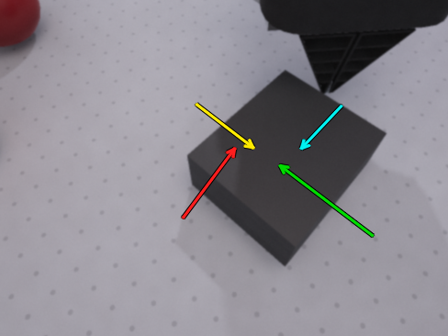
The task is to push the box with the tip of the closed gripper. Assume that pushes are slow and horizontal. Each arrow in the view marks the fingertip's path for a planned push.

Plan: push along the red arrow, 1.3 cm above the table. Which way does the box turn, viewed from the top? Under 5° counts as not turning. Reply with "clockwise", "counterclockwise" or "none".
clockwise
